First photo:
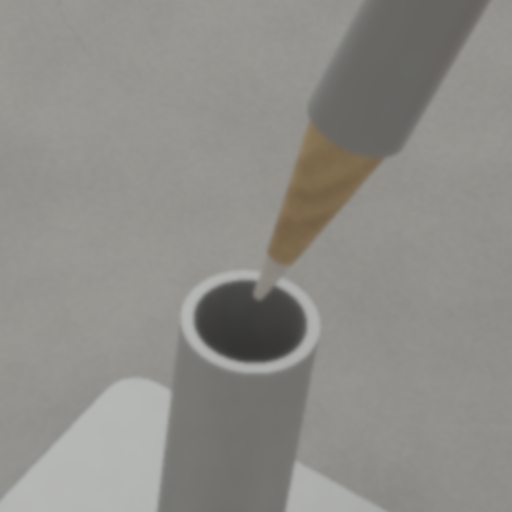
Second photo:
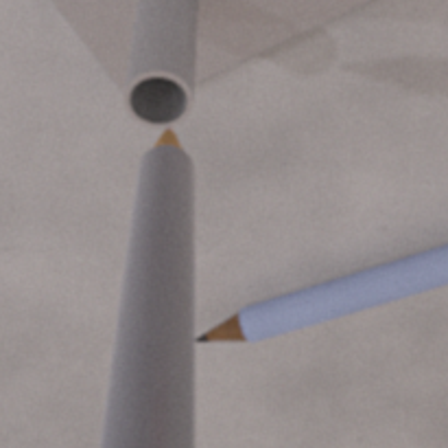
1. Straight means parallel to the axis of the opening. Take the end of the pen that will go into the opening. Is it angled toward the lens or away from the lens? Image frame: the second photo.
Away from the lens
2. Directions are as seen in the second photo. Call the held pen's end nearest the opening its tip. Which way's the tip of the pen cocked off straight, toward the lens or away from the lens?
Away
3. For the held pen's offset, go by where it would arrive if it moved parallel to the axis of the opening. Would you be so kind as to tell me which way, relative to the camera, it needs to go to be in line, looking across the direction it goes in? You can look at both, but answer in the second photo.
Toward the camera
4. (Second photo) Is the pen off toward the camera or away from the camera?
away from the camera
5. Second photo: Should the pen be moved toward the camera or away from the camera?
toward the camera
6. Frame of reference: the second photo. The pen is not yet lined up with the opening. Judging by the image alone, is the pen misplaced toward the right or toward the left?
Toward the right
